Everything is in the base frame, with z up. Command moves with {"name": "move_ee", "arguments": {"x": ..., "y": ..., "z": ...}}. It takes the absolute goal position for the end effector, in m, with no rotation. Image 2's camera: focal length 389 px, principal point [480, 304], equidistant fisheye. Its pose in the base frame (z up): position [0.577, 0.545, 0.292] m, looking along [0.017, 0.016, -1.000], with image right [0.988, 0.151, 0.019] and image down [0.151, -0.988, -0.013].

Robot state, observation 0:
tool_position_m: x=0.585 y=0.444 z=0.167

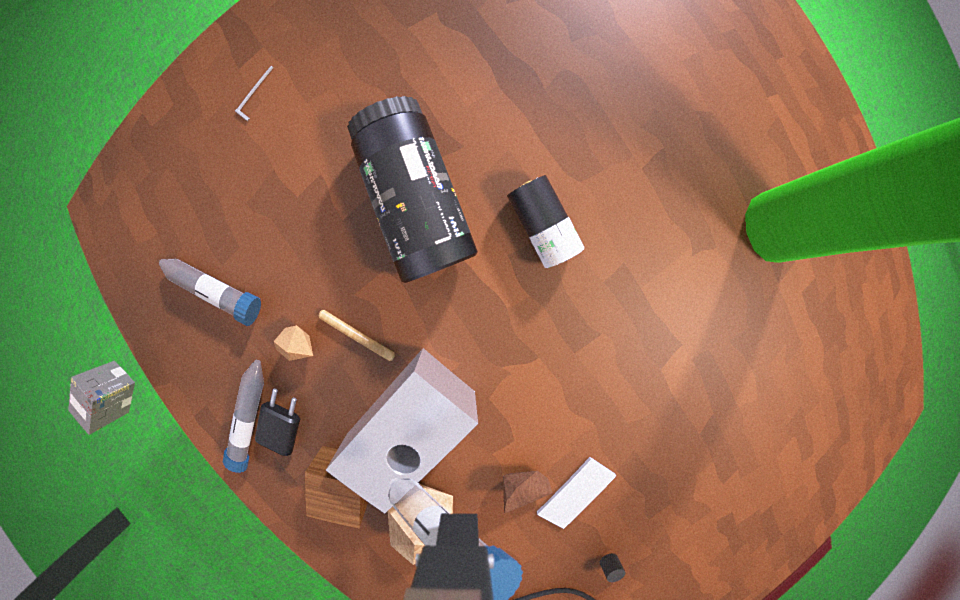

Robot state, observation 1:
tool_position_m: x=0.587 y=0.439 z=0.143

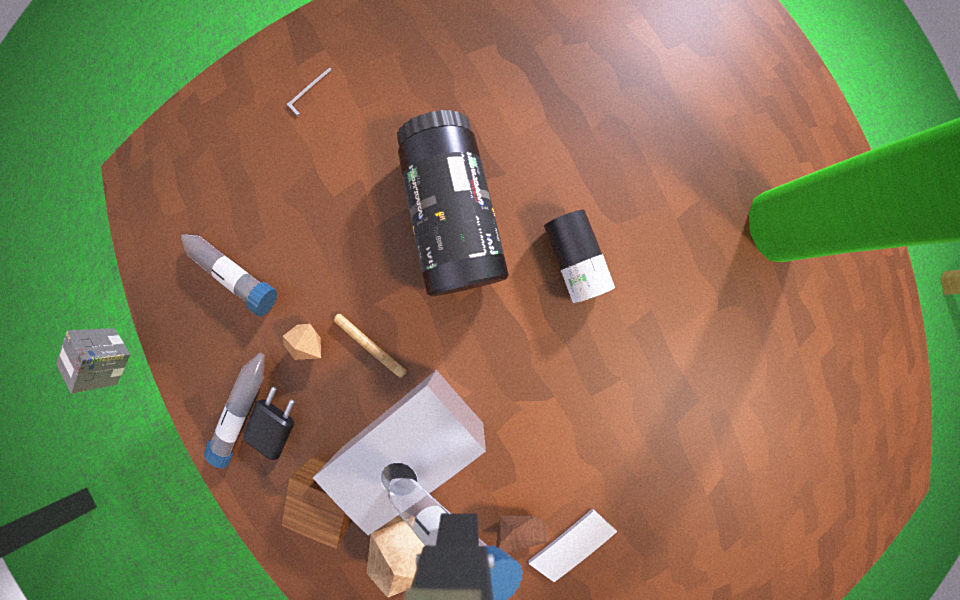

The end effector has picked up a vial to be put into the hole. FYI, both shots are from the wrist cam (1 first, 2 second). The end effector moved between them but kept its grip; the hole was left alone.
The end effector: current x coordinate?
0.587 m
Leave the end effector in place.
{"name": "move_ee", "arguments": {"x": 0.587, "y": 0.439, "z": 0.143}}
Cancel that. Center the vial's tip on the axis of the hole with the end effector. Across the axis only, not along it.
{"name": "move_ee", "arguments": {"x": 0.589, "y": 0.438, "z": 0.143}}
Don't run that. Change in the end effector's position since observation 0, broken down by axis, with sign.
x=0.002 y=-0.005 z=-0.024
